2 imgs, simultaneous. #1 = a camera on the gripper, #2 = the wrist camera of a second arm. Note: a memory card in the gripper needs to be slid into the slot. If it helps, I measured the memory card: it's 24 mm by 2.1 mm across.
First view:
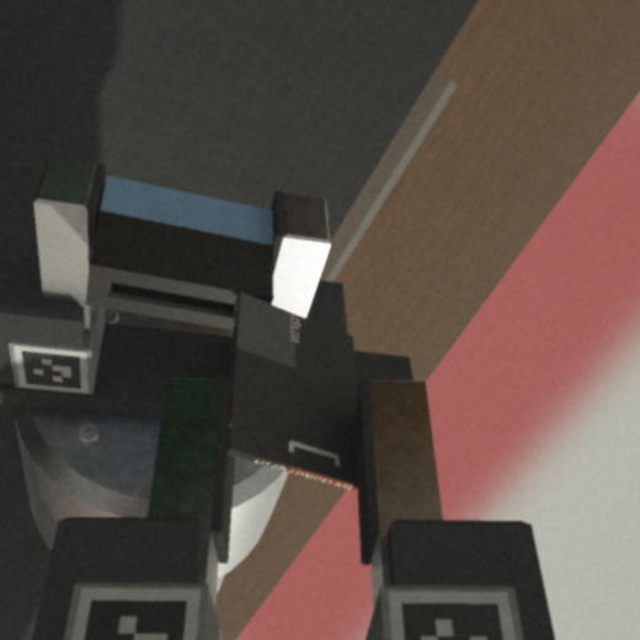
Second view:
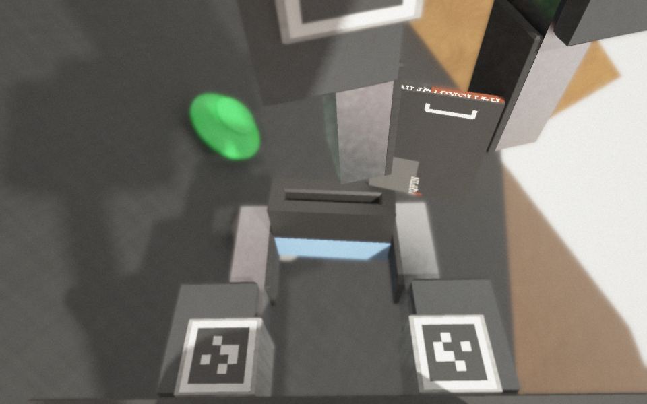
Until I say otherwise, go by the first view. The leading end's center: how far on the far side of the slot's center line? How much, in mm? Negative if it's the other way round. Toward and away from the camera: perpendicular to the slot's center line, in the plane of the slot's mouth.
2.5

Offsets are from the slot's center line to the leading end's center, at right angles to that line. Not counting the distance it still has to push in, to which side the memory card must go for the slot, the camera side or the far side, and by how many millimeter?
To the camera side, 2.5 mm.

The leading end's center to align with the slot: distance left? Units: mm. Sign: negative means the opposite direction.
21.3

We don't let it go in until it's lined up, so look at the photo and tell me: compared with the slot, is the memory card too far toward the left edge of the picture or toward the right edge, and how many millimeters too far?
Toward the right edge, 21.3 mm

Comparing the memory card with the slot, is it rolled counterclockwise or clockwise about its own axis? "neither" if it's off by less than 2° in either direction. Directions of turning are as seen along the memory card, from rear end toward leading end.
clockwise

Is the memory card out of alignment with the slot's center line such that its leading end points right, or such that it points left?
right

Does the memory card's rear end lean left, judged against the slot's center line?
yes

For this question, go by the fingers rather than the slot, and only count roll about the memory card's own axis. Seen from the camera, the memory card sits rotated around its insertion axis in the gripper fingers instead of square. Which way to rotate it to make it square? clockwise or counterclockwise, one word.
counterclockwise

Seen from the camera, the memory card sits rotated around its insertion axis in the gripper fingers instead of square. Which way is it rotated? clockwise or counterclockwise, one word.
clockwise

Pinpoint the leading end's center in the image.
(296, 317)

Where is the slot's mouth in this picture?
(179, 301)

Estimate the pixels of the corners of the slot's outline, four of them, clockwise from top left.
(111, 284), (247, 308), (244, 317), (109, 294)

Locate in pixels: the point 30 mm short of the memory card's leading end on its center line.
(294, 459)

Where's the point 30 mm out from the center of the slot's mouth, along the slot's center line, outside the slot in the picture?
(166, 445)

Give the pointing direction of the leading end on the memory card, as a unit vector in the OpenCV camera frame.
[0.01, -0.80, 0.60]

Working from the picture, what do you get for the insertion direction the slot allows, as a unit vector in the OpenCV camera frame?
[-0.03, -0.80, 0.60]

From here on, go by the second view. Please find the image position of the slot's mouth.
(331, 196)

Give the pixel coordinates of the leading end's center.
(415, 191)

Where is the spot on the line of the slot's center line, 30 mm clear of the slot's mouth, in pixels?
(329, 105)

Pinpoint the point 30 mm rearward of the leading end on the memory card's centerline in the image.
(436, 98)

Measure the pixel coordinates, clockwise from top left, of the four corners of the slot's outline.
(285, 190), (379, 194), (379, 202), (284, 198)

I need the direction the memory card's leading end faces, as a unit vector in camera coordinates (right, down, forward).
[0.07, 0.57, 0.82]

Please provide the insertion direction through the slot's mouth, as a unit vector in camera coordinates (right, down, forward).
[0.03, 0.58, 0.81]

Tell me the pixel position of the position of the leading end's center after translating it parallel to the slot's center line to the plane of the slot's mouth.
(415, 193)

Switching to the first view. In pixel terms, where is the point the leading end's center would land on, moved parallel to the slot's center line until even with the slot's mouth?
(296, 314)
